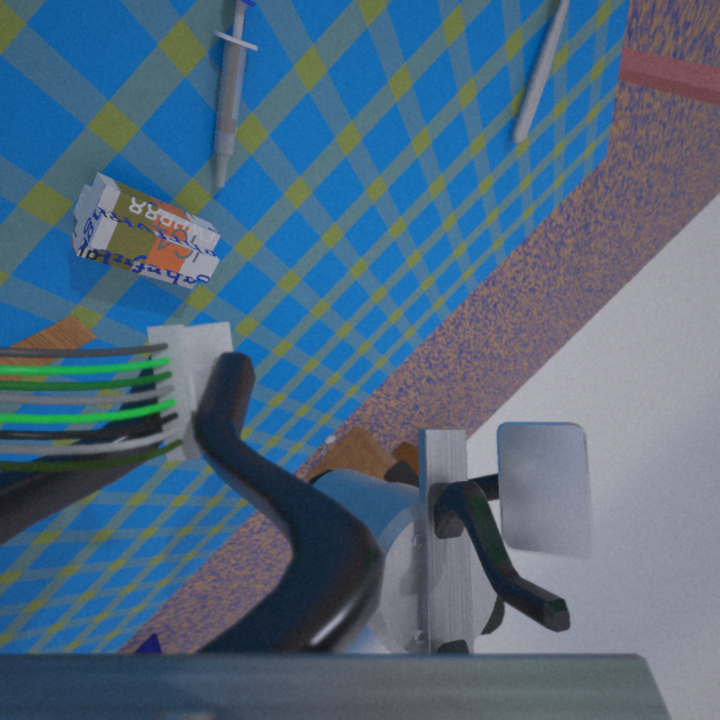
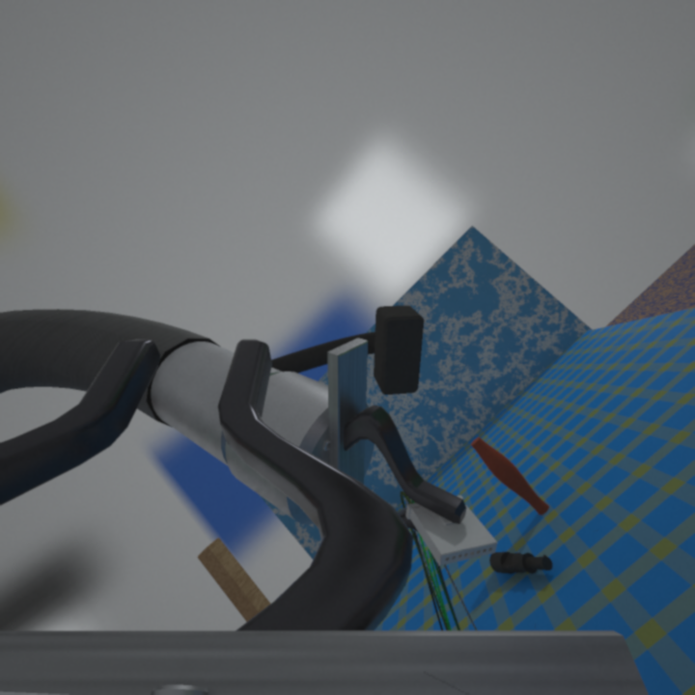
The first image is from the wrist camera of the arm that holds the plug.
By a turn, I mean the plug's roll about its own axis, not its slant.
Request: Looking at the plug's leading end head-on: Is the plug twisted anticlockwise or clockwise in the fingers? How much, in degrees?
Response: 5° clockwise

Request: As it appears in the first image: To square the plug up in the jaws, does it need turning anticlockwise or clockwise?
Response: clockwise

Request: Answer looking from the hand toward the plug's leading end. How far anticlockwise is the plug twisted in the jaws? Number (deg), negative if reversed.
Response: 5

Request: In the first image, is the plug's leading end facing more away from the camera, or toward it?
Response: away
